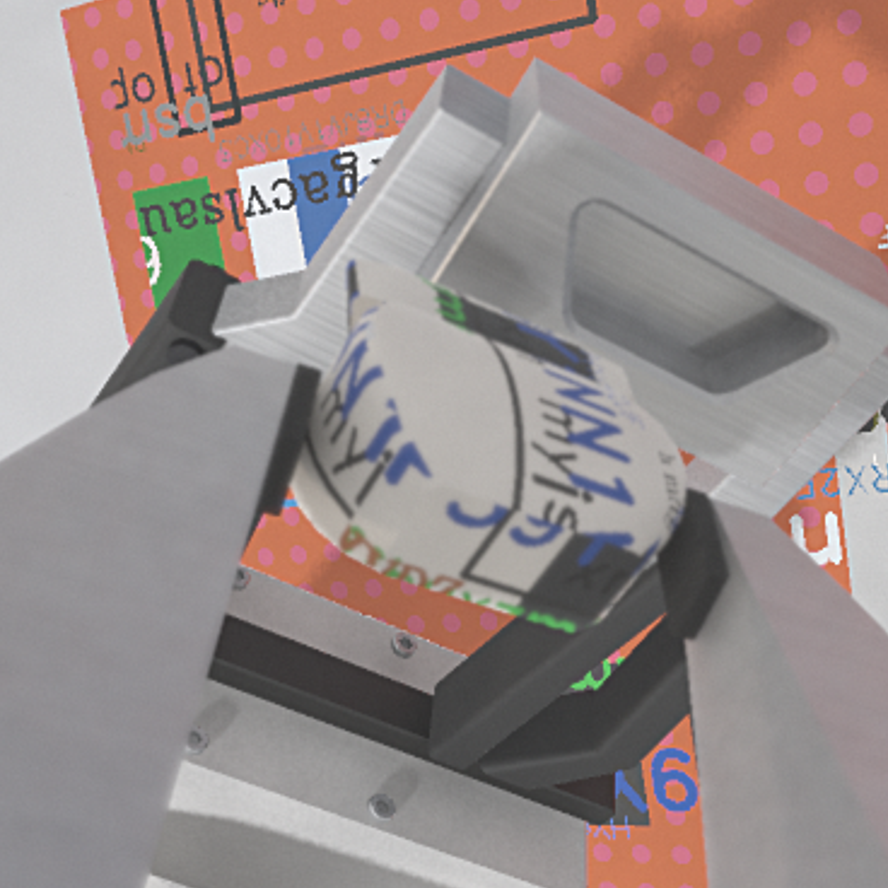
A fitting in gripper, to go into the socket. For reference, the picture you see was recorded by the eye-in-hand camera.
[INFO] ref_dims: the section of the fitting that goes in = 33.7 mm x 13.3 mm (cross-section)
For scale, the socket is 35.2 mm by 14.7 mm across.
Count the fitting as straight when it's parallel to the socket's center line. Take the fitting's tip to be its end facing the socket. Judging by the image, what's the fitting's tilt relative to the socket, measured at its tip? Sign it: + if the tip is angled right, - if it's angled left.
-7°

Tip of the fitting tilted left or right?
Left

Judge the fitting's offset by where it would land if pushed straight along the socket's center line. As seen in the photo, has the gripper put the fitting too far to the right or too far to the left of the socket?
It has put it too far to the left.

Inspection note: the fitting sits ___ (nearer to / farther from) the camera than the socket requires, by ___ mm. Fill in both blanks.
Nearer to, 8 mm

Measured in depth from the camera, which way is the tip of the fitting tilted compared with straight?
Toward the camera

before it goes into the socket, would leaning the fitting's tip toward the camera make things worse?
yes
